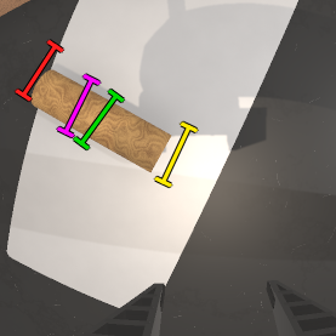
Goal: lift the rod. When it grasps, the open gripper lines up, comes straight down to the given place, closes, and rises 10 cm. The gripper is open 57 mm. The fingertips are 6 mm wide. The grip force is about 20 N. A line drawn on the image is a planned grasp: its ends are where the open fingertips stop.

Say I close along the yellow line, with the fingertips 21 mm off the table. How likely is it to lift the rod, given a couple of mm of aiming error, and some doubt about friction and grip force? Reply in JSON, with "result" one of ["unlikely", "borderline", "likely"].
{"result": "unlikely"}
